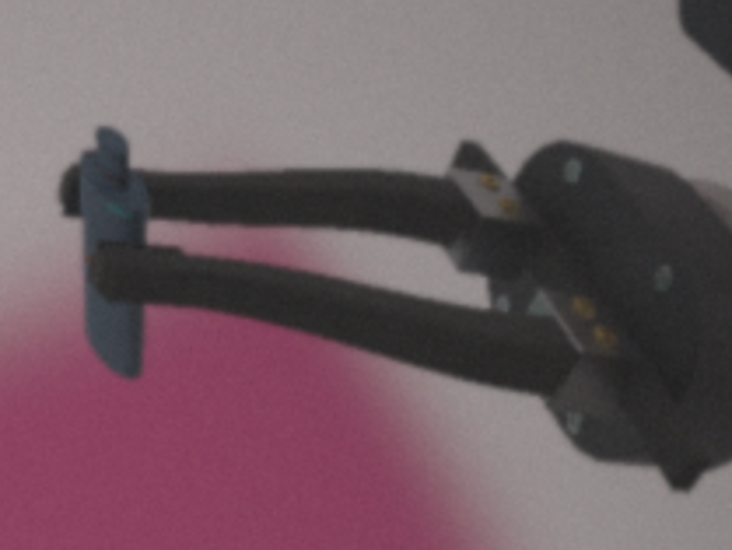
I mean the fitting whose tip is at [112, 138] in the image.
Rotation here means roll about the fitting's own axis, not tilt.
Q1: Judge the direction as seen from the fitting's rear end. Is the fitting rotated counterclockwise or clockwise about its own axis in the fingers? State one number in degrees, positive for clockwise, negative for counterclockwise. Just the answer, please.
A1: +13
